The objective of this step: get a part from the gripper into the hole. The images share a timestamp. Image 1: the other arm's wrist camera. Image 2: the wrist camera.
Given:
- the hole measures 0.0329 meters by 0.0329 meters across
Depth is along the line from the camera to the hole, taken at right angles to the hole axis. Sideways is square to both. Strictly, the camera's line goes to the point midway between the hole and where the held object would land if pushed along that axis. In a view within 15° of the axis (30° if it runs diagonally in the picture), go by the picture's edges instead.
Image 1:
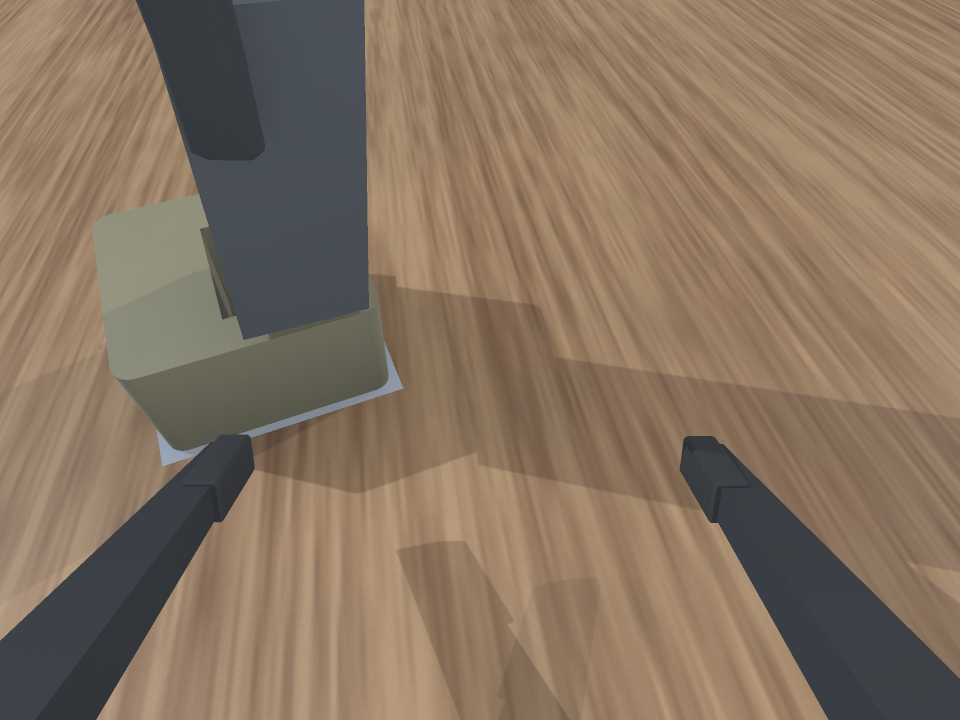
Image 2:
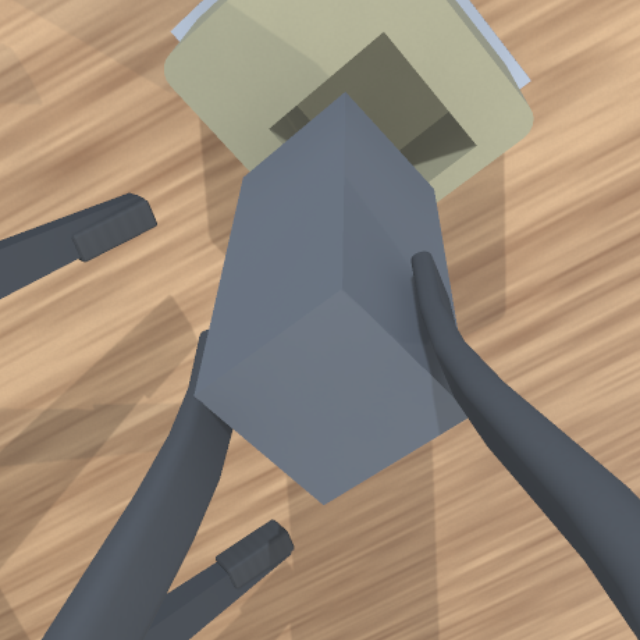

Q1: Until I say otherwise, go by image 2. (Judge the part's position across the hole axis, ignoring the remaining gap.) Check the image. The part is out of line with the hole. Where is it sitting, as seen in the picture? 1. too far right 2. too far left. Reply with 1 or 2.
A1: 2

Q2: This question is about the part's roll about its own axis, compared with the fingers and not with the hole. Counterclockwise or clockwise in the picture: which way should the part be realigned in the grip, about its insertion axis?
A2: clockwise

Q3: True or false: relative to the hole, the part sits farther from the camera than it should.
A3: True

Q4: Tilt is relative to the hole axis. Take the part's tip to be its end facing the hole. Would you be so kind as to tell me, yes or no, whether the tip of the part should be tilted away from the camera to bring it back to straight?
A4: Yes
